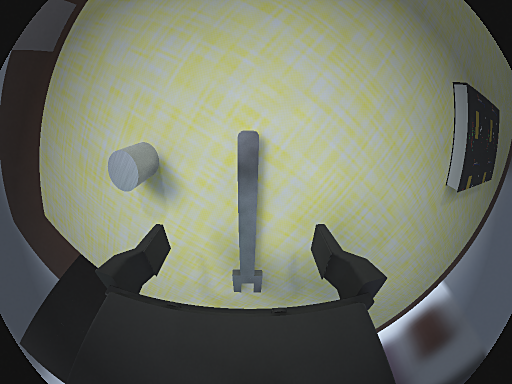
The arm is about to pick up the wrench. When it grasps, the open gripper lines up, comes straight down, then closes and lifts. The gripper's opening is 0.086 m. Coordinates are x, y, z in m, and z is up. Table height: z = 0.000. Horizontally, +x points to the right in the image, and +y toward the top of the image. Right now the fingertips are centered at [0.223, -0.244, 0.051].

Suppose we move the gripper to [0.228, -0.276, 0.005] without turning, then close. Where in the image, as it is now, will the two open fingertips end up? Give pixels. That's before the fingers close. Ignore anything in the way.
[201, 234] and [297, 234]

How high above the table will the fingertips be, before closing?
0.005 m

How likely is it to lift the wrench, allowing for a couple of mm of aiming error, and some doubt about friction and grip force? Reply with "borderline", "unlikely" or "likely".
likely

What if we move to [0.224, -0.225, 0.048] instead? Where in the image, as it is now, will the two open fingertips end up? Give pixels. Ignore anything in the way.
[163, 208] and [320, 206]

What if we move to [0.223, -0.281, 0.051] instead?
[182, 276] and [302, 278]

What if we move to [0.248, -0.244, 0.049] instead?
[207, 238] and [349, 232]
